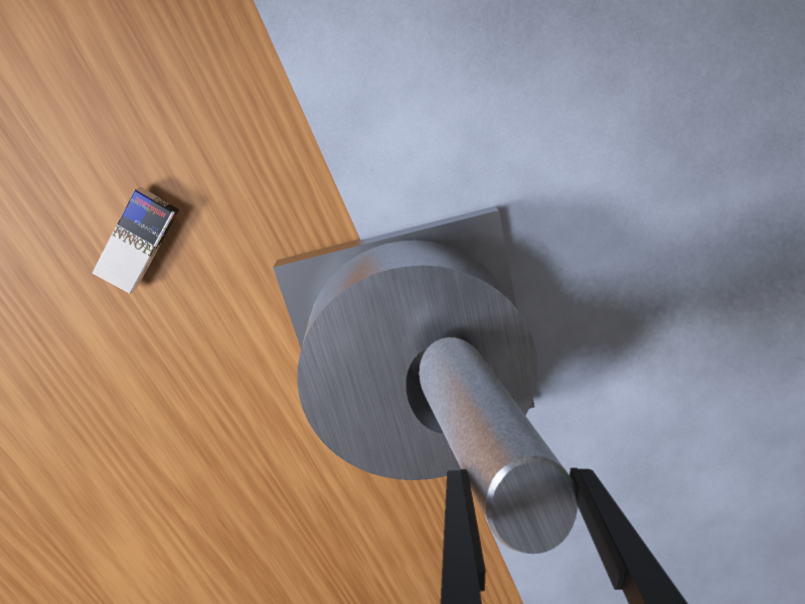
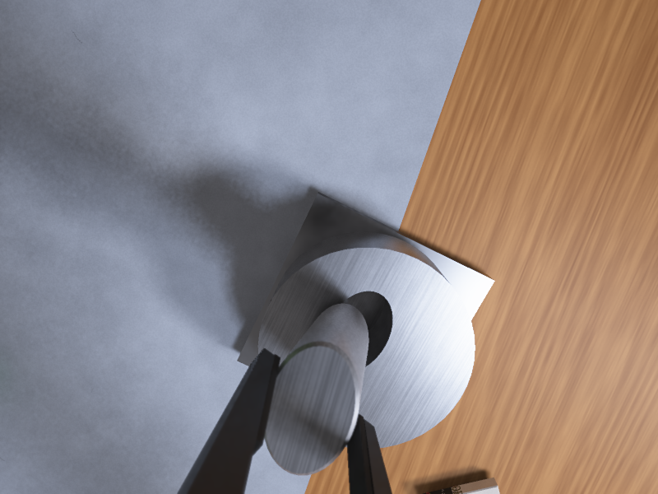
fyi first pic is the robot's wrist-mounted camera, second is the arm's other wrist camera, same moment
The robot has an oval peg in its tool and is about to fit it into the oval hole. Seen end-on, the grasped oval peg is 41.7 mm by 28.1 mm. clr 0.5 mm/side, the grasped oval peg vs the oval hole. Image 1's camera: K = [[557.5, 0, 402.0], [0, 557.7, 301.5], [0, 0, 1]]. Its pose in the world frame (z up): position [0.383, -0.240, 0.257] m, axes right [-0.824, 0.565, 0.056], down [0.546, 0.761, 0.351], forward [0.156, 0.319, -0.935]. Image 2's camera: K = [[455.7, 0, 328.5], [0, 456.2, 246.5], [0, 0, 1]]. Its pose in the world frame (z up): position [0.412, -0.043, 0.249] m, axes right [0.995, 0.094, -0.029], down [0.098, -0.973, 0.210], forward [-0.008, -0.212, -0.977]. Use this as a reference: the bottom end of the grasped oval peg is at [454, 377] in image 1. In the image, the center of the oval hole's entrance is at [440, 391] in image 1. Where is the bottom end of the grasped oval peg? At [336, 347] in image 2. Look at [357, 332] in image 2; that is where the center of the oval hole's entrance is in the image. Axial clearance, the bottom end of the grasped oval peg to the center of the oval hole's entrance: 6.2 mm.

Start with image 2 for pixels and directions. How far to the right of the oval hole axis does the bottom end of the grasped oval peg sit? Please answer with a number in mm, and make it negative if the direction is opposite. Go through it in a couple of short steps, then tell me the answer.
Leading end at [336, 347], oval hole at [357, 332]
Gap along the axis ≈ 6.2 mm
Pushed straight in, it lands at [336, 341]
Its miss has a component of 21.4 px to the left
Scale that way ≈ 2.14 px/mm
Offset = 21.4 / 2.14 = 10.0 mm
Answer: -10.0
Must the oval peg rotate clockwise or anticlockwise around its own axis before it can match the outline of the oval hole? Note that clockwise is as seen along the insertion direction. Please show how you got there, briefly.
Across its leading end, its midline runs from [310, 338] to [363, 356]
Matched to the oval hole, that would run from [311, 334] to [361, 360]
So it's rolled about 11° anticlockwise
Answer: Clockwise
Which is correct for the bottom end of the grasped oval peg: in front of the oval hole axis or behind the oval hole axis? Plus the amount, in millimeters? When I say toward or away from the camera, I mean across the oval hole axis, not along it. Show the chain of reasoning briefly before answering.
Image 2: leading end at [336, 347], oval hole at [357, 332]
Image 1: leading end at [454, 377], oval hole at [440, 391]
Let g be the gap along the axis, d the offset away from image 2's camera, and s the offset to the right in image 2
s ≈ -10.0 mm
In image 2 it looks 5.9 mm out along the axis: 0.39 g + 0.92 d + 0.05 s = 5.9
In image 1 it looks -4.3 mm out along the axis: 0.51 g - 0.76 d + 0.41 s = -4.3
Solving: g = 6.1 mm, d = 4.4 mm
Answer: Behind, 4.4 mm
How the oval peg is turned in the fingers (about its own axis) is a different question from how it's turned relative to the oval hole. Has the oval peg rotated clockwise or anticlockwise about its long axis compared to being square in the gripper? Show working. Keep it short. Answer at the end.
Across its leading end, its midline runs from [310, 338] to [363, 356]
Square in the fingers, that would run from [315, 329] to [358, 365]
So it's rolled about 23° anticlockwise
Answer: Anticlockwise
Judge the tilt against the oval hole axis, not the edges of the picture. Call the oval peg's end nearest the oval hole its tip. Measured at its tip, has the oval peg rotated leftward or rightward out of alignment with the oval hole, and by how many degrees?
Rightward, 5°
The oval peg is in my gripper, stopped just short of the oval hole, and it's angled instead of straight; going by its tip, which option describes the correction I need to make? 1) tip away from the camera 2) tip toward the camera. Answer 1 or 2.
2
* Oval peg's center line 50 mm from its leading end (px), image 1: [502, 457]
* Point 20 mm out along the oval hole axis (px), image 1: [447, 417]
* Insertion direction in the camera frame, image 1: [-0.06, -0.35, 0.93]
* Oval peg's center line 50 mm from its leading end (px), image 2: [321, 383]
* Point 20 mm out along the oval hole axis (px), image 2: [359, 351]
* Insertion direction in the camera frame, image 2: [0.03, -0.21, 0.98]
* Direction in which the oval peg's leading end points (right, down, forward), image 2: [0.12, -0.03, 0.99]
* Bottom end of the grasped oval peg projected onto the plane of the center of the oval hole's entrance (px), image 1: [452, 370]
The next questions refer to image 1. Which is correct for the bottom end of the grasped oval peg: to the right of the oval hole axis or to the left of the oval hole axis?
Right
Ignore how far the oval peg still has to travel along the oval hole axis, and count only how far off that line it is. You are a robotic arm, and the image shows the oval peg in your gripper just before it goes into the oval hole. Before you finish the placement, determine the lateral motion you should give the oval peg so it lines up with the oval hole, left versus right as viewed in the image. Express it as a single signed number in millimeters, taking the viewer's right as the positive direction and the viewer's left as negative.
-6.9 mm
